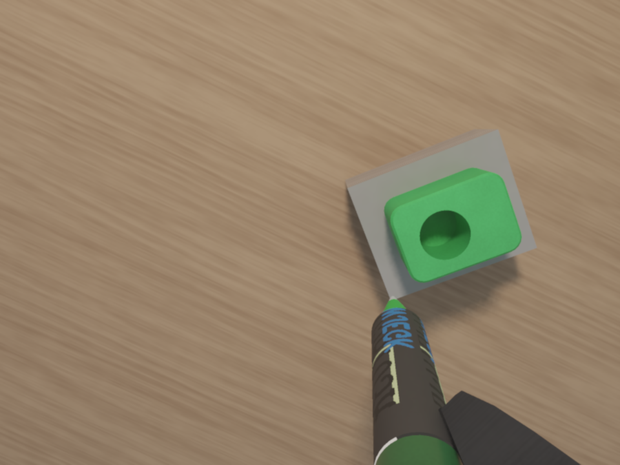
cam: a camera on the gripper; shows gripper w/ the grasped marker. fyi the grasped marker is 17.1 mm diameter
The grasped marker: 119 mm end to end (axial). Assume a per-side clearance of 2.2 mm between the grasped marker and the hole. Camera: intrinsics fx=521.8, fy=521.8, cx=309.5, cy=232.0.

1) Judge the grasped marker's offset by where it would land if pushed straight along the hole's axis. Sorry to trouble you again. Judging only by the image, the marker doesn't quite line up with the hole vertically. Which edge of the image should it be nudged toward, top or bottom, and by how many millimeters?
Top, 21 mm
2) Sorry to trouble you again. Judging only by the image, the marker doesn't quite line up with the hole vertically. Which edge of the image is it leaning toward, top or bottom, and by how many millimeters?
Bottom, 21 mm
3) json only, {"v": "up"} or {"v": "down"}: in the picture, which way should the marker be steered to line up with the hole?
{"v": "up"}
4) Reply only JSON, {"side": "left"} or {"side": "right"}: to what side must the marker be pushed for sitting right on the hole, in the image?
{"side": "right"}
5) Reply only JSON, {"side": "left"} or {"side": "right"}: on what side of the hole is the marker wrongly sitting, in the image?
{"side": "left"}
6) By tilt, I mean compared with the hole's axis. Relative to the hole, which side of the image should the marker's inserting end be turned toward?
Left
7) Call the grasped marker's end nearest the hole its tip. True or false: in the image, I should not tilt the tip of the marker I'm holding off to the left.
False
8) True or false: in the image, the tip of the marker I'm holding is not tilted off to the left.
True
